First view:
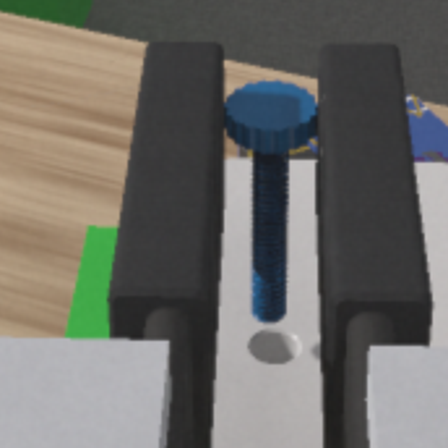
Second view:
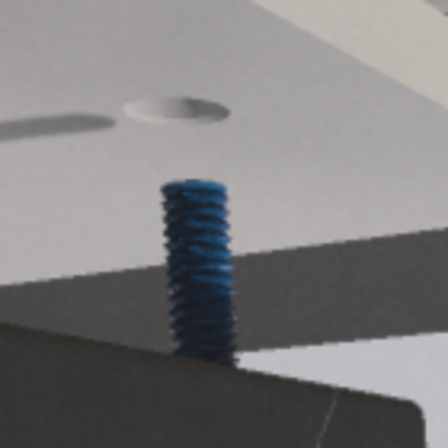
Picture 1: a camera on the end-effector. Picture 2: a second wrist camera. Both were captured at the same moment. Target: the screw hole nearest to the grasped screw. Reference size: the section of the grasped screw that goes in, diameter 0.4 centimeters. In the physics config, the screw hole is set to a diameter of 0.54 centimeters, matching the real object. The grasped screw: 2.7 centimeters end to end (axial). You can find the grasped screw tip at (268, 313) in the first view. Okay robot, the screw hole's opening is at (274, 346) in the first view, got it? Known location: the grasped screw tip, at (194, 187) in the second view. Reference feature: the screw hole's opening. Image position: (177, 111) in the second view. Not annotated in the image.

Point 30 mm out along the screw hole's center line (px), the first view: (277, 122)
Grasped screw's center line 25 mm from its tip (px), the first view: (270, 124)
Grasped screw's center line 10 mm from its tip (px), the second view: (205, 351)
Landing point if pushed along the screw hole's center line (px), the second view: (189, 110)
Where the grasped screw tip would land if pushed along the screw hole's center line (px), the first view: (268, 344)
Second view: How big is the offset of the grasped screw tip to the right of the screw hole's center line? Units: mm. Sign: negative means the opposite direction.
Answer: 0.7
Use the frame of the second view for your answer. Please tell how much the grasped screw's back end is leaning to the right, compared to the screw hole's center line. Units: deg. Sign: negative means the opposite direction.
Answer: 0
